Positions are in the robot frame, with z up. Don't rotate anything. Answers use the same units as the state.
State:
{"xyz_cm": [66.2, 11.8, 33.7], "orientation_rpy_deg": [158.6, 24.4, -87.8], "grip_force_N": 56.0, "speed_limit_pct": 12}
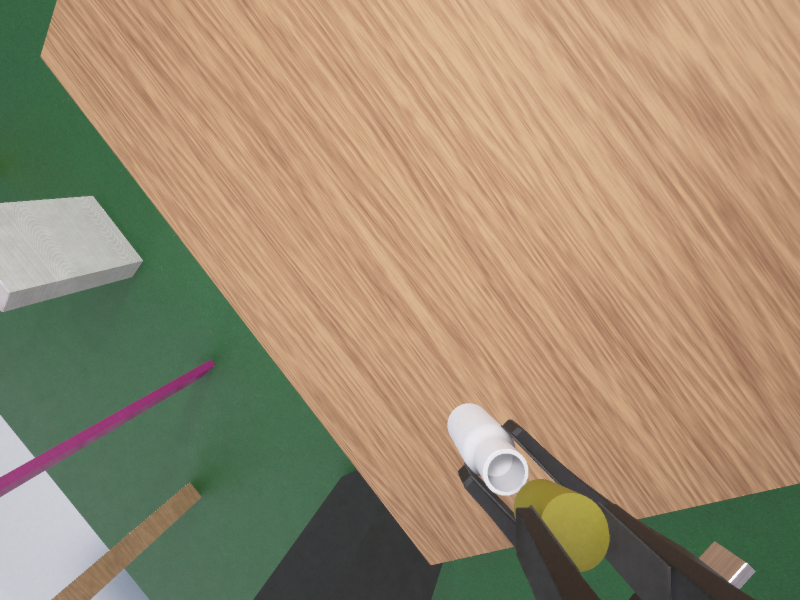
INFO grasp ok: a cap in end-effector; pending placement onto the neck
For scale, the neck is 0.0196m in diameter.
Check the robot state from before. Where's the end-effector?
[66.2, 11.8, 33.7]

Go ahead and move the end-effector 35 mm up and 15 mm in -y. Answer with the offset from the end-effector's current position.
[0.0, -1.5, 3.5]
